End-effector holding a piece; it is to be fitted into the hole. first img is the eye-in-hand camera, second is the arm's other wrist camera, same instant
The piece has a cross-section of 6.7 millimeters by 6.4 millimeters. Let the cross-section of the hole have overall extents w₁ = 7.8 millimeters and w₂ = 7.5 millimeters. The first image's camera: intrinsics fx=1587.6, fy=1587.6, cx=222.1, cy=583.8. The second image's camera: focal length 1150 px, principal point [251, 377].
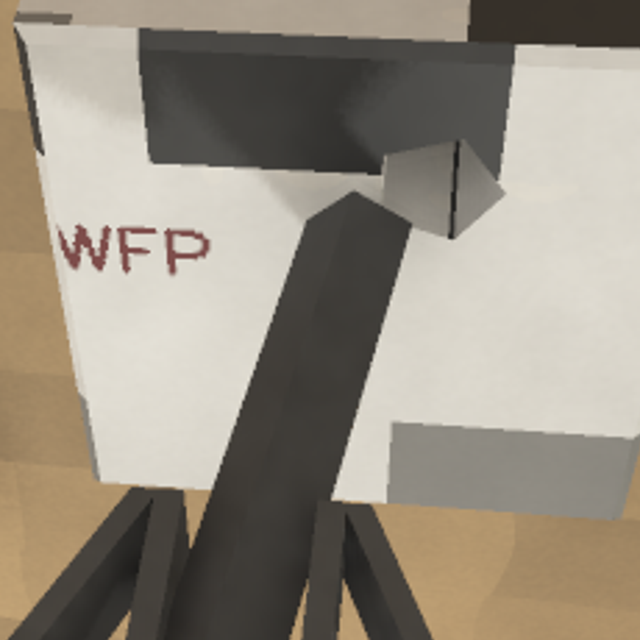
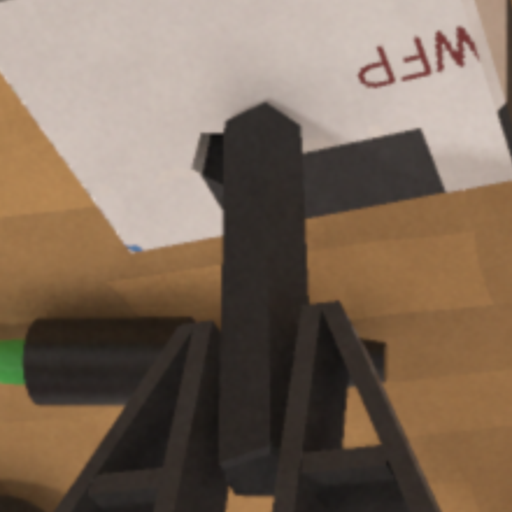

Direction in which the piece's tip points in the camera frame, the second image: [0.00, -0.80, 0.61]

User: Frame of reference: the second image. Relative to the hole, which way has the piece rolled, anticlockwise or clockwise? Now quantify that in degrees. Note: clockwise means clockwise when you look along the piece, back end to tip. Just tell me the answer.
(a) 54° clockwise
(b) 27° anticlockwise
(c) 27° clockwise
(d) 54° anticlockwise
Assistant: b

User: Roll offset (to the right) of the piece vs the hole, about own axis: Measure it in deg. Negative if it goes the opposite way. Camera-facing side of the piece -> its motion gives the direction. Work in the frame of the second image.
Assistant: -27
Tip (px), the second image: [261, 130]
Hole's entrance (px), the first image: [437, 190]
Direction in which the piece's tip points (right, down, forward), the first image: [0.26, -0.80, 0.55]
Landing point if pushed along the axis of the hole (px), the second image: [262, 125]

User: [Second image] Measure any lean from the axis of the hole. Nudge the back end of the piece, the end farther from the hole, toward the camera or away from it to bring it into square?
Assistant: Away from it

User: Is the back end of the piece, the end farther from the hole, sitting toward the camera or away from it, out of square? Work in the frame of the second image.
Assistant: Toward the camera
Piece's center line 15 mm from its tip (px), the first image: [305, 409]
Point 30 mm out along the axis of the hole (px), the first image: [406, 601]
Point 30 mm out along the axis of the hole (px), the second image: [177, 440]
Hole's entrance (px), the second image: [231, 160]

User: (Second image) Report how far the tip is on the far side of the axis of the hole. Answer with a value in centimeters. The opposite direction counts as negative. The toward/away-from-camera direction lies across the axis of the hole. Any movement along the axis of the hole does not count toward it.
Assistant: -0.49

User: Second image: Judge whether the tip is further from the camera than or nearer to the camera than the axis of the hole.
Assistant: Nearer
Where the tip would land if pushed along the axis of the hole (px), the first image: [363, 224]

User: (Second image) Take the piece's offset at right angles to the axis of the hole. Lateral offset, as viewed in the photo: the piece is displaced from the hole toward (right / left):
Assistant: Right

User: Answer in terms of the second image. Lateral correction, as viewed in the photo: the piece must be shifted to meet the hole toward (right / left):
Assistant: Left
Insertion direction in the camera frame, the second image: [0.13, -0.82, 0.56]

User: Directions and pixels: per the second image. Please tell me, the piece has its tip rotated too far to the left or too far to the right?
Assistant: Too far to the left.

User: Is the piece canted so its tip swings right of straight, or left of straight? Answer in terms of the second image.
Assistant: Left
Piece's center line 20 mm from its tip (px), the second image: [264, 304]
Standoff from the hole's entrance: 0.06 cm
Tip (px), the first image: [362, 231]

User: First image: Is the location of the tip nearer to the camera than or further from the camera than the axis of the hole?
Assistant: Further

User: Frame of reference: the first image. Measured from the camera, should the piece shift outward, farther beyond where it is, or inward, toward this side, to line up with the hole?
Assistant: Inward
